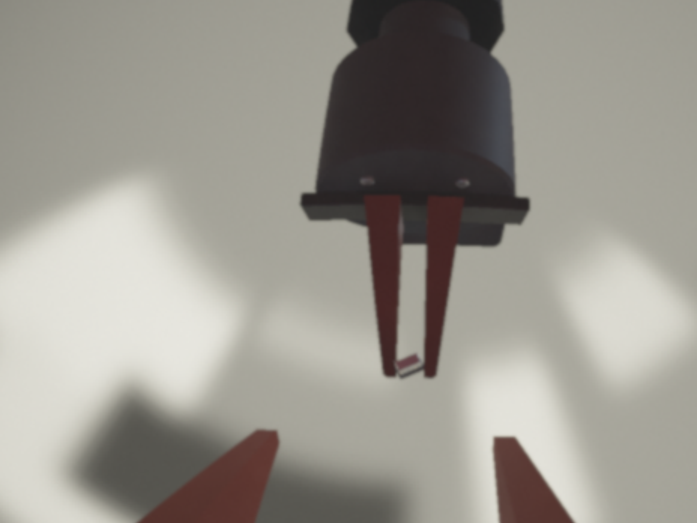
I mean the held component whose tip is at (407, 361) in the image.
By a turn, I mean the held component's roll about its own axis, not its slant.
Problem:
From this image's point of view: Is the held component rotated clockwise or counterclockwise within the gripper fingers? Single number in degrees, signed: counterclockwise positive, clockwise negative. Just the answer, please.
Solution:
24
